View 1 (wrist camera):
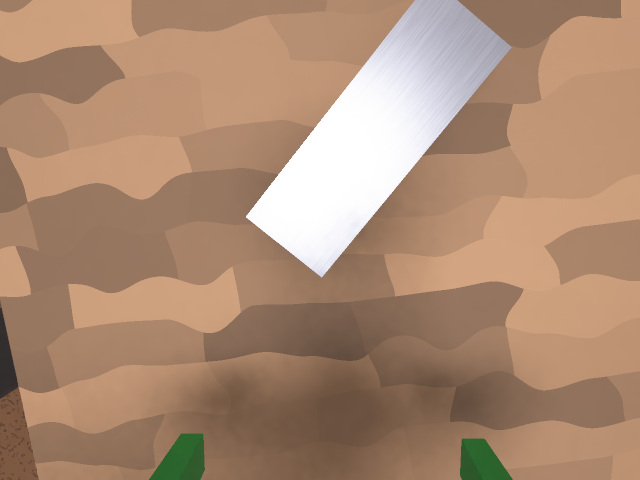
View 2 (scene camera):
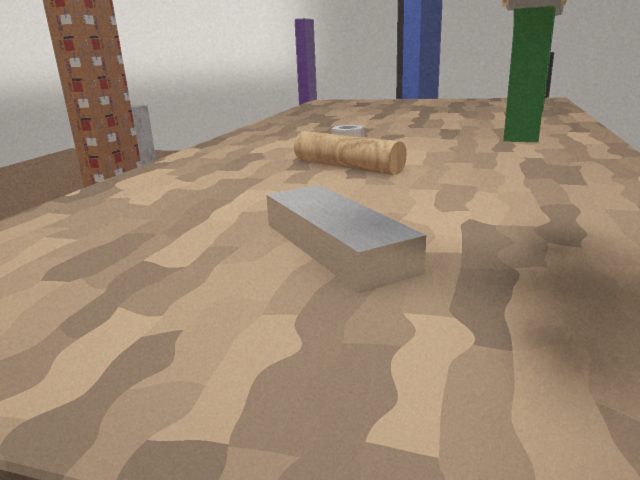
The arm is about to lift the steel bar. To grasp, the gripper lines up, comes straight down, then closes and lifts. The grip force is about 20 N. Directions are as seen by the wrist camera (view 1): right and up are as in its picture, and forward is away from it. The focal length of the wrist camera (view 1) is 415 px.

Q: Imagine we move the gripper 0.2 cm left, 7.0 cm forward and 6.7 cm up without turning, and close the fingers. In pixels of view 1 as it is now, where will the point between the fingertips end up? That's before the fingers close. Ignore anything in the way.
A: [323, 246]

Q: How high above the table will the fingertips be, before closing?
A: 0.8 cm

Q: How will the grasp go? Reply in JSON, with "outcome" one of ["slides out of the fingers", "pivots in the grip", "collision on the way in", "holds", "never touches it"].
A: {"outcome": "slides out of the fingers"}
